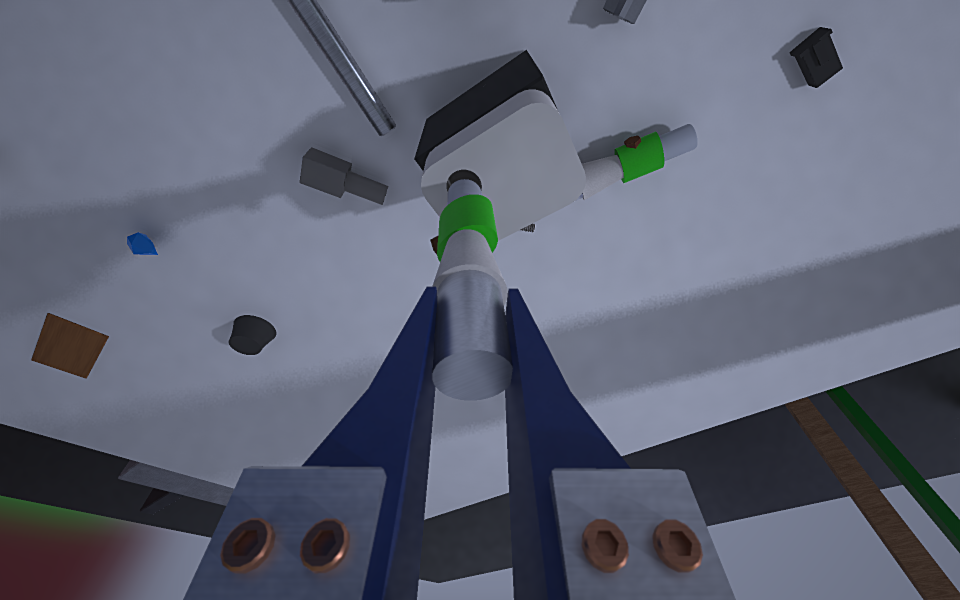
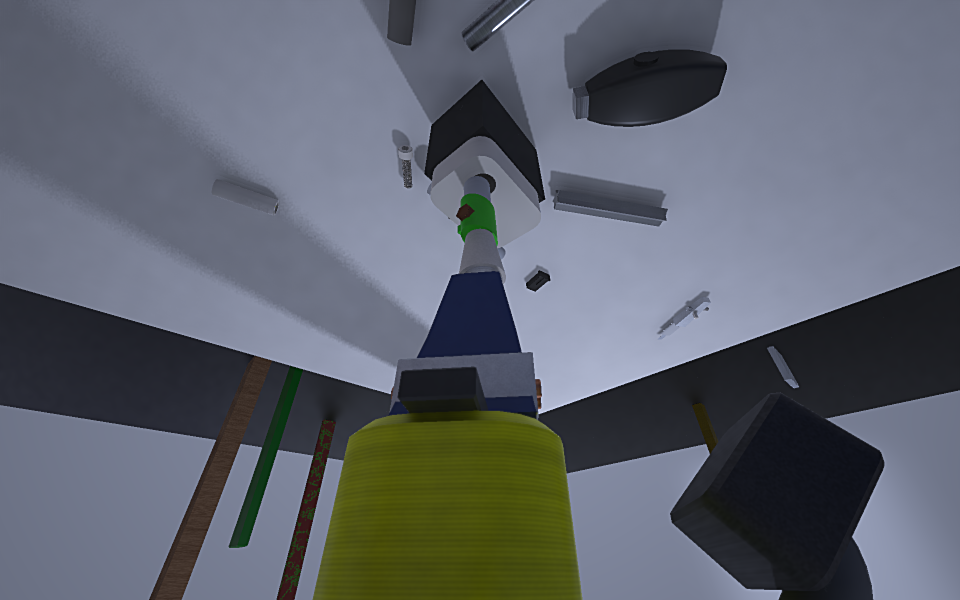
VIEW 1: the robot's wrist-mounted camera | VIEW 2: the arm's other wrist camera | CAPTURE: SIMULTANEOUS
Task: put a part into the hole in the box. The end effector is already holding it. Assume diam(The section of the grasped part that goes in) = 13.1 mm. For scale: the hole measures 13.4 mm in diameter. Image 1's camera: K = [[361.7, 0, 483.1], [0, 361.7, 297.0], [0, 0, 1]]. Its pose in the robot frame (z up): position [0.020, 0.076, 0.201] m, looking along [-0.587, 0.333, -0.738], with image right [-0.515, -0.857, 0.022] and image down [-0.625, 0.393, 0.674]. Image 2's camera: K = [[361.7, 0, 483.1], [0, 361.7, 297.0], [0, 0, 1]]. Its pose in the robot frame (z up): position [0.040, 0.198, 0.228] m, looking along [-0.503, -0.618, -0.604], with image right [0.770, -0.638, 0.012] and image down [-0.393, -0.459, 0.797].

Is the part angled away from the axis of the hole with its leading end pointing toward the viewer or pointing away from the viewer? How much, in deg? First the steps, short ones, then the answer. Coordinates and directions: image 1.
Leading end at [464, 195]
50 mm back along its center line: [468, 273]
If it were straight, that would be at [461, 278]
The difference has a component of 4.7 px toward the viewer
At about 2.79 px/mm, that's 4.7 / 2.79 = 1.7 mm
Its back end leans asin(1.7 / 50) = 2° that way, so its leading end points away from the viewer
Answer: 2° away

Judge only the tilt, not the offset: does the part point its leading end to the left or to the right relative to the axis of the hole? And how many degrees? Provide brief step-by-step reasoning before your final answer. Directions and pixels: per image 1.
Leading end at [464, 195]
50 mm back along its center line: [468, 273]
If it were straight, that would be at [461, 278]
The difference has a component of 6.4 px to the right
At about 3.59 px/mm, that's 6.4 / 3.59 = 1.8 mm
Its back end leans asin(1.8 / 50) = 2° that way, so its leading end points to the left
Answer: 2° left

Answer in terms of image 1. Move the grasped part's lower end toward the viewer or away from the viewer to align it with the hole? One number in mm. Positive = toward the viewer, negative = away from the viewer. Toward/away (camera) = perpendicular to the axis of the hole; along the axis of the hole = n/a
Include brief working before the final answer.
Image 1: leading end at [464, 195], hole at [464, 186]
Image 2: leading end at [476, 186], hole at [482, 185]
Let g be the gap along the axis, d the offset away from image 1's camera, and s the offset to the right in image 1
s ≈ 0.3 mm
In image 1 it looks 3.1 mm out along the axis: 0.43 g + 0.9 d = 3.1
In image 2 it looks 0.7 mm out along the axis: 0.58 g + 0.06 d + 0.81 s = 0.7
Solving: g = 0.5 mm, d = 3.2 mm
Answer: +3.2
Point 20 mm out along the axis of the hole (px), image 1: [463, 213]
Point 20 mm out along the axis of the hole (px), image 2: [483, 210]
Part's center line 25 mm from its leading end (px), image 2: [478, 220]
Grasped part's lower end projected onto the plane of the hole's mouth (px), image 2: [476, 186]
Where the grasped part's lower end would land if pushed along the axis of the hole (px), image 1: [464, 194]

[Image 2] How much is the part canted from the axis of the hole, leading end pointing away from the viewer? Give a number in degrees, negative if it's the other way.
-2

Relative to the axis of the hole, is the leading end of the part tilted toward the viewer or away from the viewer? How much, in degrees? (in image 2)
2° toward
